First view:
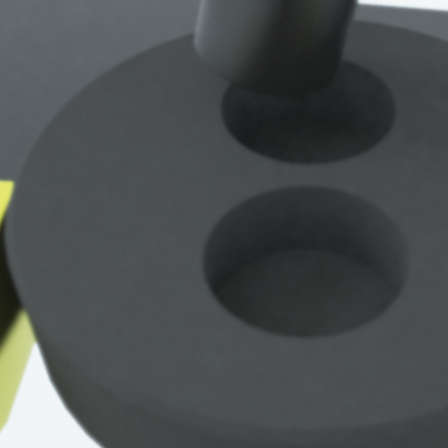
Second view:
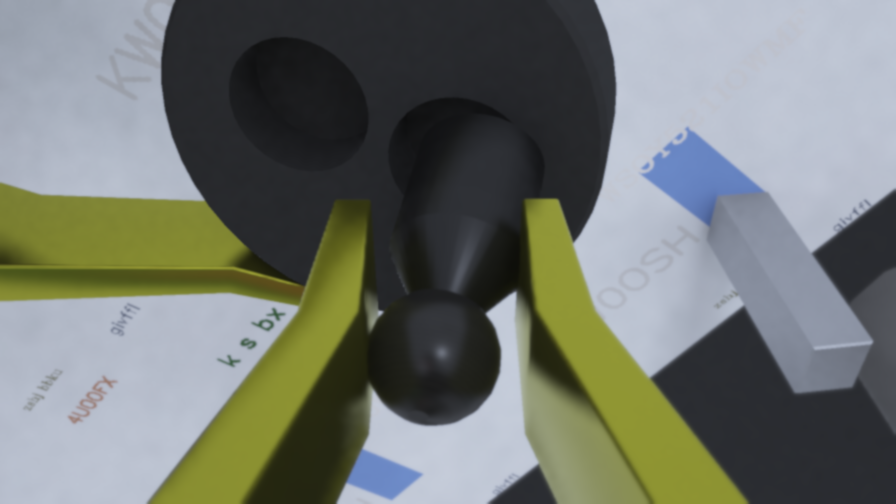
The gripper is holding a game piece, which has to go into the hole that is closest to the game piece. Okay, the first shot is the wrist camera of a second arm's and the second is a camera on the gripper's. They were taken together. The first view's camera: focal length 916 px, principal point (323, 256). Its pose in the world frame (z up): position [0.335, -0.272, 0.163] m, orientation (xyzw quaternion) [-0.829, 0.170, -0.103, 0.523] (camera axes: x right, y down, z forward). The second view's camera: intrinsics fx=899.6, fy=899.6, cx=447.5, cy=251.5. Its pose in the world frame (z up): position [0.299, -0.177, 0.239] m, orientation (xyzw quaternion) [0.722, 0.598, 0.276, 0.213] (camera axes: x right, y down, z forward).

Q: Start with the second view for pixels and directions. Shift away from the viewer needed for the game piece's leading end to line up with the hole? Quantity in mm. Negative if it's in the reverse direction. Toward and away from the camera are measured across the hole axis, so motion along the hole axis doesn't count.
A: +5.5

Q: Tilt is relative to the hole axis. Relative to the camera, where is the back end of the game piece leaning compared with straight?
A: Away from the camera

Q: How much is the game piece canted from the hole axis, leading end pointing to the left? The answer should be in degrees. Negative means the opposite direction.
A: +6
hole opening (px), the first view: (308, 106)
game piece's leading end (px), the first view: (265, 57)
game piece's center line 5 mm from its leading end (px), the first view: (274, 20)
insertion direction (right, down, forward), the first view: [-0.02, 0.68, 0.73]
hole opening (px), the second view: (459, 165)
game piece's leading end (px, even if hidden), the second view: (482, 159)
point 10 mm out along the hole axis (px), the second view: (443, 200)
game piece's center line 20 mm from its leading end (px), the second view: (454, 270)
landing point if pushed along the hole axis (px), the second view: (488, 142)
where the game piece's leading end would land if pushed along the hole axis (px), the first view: (266, 90)

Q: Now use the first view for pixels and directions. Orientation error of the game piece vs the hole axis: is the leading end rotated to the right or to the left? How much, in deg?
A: left, 14°

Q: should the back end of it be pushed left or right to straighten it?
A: left
